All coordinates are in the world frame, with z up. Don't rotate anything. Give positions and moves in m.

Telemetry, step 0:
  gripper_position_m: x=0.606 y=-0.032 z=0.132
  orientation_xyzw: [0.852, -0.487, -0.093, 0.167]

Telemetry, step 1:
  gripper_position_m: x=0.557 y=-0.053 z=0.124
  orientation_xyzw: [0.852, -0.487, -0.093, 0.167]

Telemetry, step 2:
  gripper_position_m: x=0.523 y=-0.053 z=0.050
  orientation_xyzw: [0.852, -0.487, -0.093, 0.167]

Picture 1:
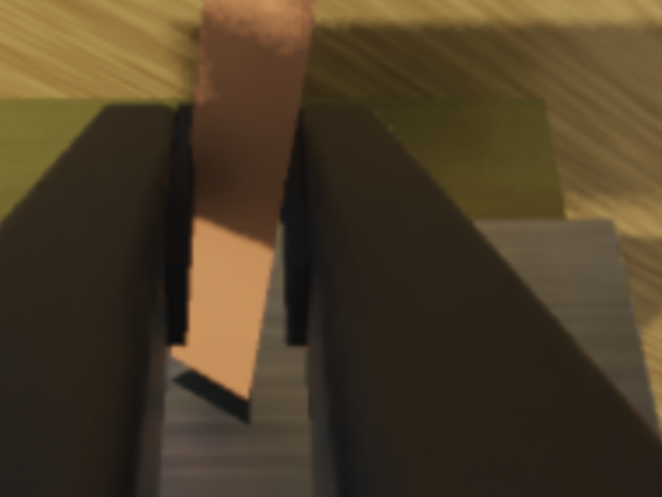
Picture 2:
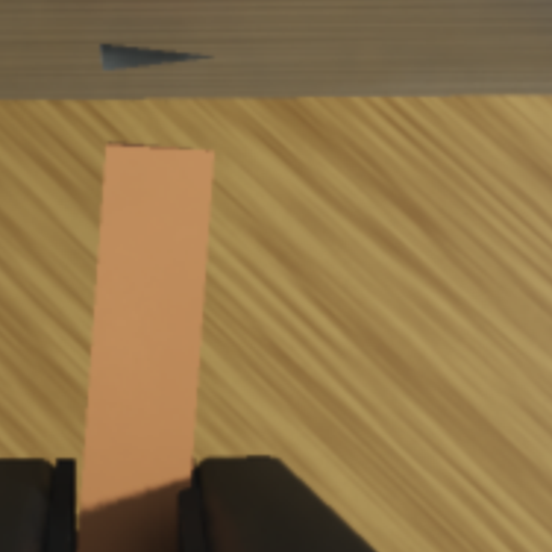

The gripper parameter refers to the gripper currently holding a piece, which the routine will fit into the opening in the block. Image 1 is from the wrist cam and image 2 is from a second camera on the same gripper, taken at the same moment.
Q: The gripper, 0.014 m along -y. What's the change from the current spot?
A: x=0.000 y=-0.014 z=0.000
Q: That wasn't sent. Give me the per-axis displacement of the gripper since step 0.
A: x=-0.083 y=-0.021 z=-0.082
